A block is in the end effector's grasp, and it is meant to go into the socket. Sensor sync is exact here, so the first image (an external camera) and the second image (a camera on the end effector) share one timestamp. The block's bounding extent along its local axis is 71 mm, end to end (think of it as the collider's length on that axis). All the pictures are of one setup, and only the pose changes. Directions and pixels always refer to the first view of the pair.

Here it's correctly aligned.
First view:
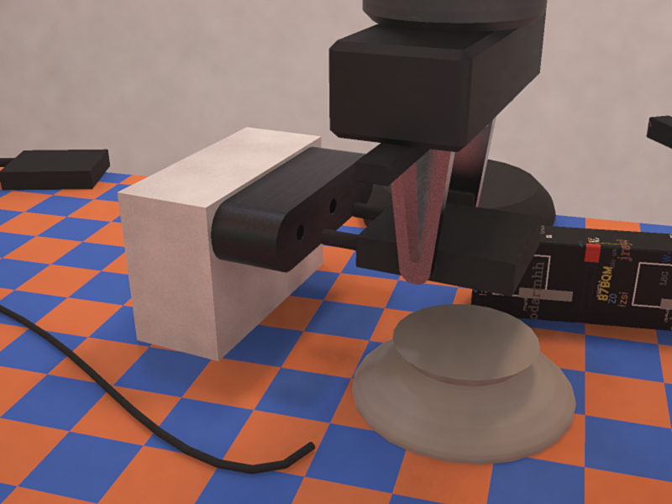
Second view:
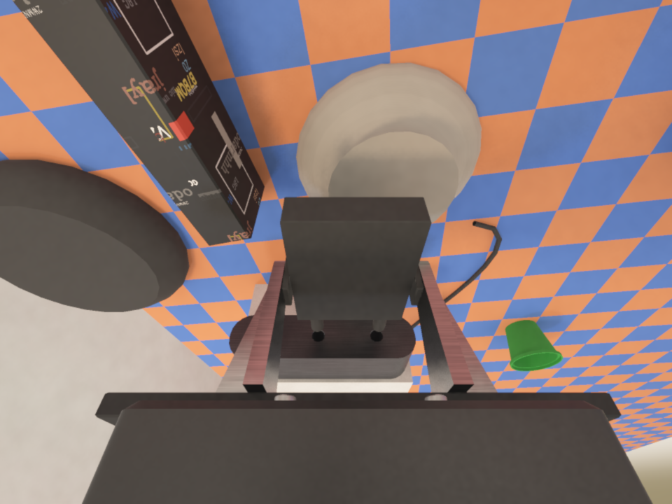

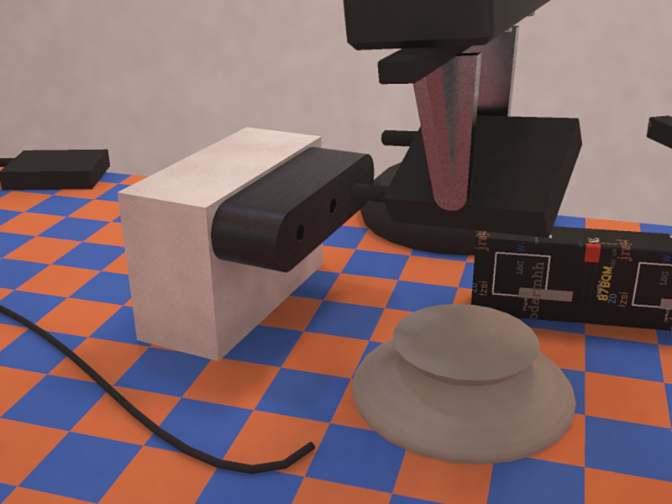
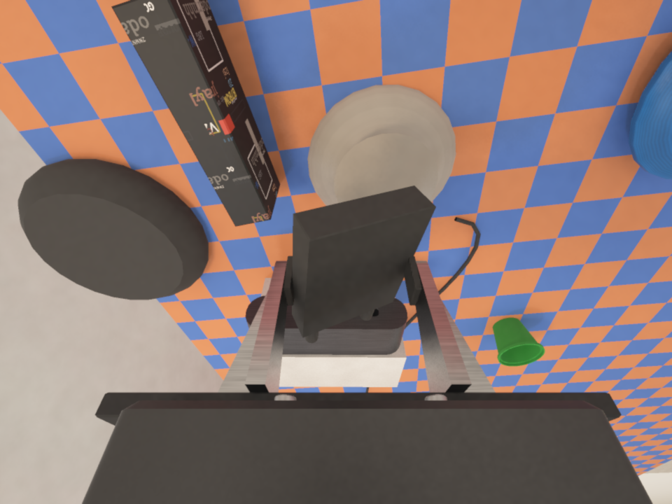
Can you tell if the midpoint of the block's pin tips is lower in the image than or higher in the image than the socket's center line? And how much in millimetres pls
22.9 mm higher
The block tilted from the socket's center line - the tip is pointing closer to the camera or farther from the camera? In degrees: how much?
8 degrees farther
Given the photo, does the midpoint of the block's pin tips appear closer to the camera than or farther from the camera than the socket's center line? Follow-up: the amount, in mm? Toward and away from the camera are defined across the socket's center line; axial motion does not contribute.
3.5 mm closer
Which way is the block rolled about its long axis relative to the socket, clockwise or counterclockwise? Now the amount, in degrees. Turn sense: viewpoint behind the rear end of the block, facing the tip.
27 degrees counterclockwise
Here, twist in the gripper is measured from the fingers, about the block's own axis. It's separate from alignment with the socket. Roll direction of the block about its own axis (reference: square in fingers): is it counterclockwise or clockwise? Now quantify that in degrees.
27 degrees counterclockwise
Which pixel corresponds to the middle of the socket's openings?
(317, 218)
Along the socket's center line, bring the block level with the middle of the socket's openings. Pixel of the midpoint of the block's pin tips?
(322, 157)
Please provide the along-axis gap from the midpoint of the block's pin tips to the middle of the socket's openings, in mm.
18.6

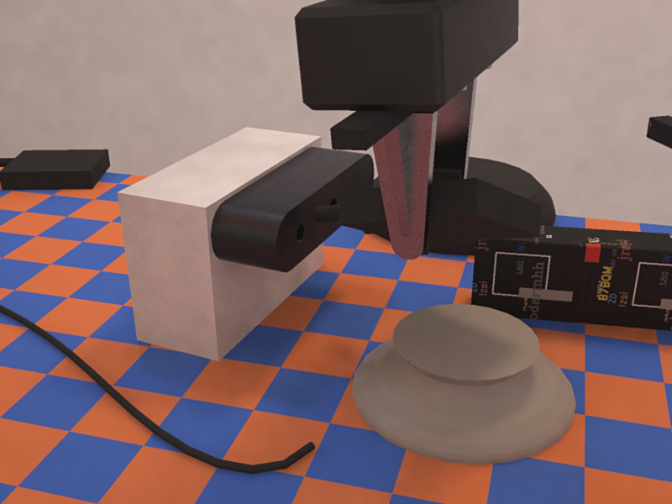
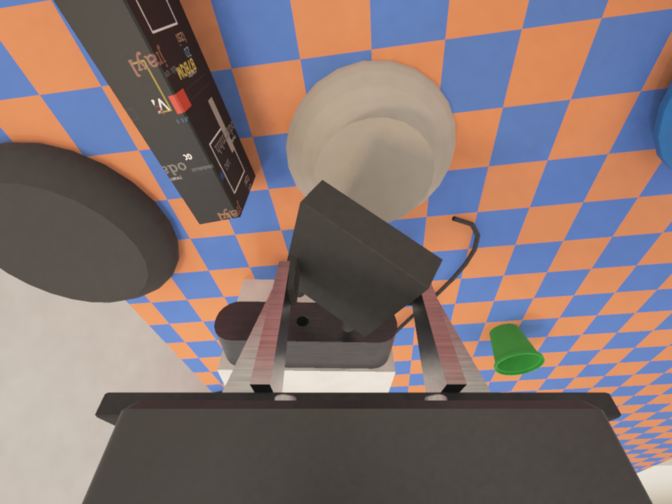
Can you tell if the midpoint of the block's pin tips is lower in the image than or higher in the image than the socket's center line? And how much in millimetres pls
0.8 mm higher
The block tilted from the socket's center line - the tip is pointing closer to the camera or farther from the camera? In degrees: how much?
19 degrees farther
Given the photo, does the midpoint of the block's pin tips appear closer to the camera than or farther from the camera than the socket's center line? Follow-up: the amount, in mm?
4.2 mm farther
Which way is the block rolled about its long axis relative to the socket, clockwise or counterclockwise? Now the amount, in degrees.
30 degrees clockwise
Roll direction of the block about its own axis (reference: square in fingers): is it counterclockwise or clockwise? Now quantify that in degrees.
32 degrees clockwise
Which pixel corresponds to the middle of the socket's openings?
(317, 218)
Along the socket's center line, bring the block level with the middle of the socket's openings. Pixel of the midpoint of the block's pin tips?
(322, 217)
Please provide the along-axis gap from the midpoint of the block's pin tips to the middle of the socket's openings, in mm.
8.5
